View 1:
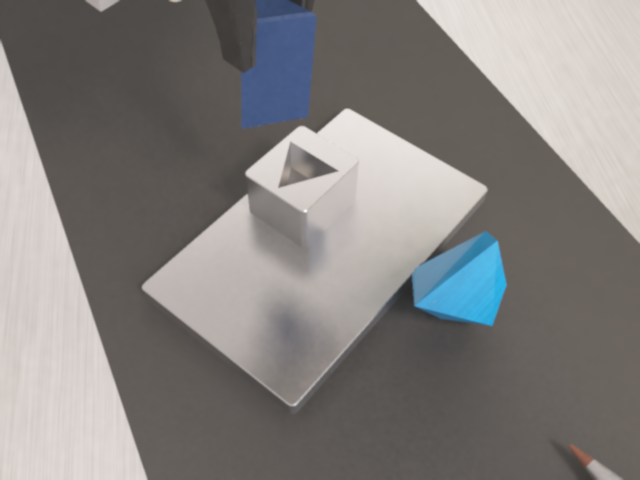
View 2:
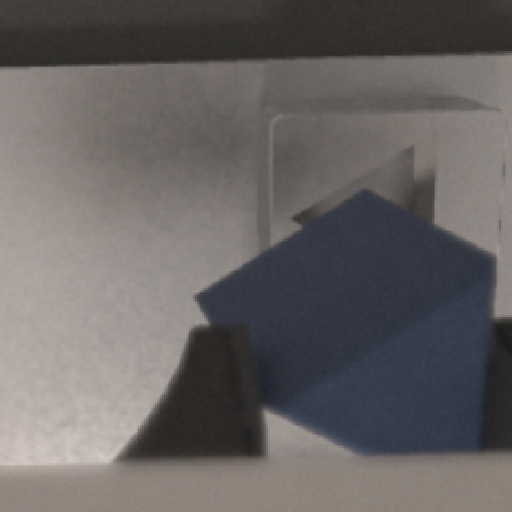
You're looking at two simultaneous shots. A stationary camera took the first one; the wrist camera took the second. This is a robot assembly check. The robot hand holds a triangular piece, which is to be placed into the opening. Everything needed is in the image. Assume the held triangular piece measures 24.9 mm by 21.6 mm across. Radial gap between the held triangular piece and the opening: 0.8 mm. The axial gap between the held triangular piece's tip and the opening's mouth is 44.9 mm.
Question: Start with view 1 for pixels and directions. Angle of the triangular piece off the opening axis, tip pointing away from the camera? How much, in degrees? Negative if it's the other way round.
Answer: -5
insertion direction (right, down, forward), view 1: [-0.01, 0.59, 0.81]
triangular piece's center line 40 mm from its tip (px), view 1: [271, 13]

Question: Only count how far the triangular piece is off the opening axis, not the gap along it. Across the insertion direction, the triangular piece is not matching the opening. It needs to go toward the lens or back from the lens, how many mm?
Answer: Back from the lens, 14.0 mm.

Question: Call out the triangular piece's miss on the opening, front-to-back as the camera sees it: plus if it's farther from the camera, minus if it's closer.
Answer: -14.0 mm
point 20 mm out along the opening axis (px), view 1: [302, 132]

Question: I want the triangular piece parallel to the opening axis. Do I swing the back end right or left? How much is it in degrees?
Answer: left, 4°

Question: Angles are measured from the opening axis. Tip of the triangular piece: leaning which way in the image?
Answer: Left
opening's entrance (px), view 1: [302, 166]
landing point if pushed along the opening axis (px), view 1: [274, 192]
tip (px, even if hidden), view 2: [304, 288]
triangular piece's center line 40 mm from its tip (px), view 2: [406, 389]
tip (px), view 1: [268, 112]
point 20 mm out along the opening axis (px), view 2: [411, 240]
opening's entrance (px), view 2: [385, 216]
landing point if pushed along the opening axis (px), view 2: [272, 221]
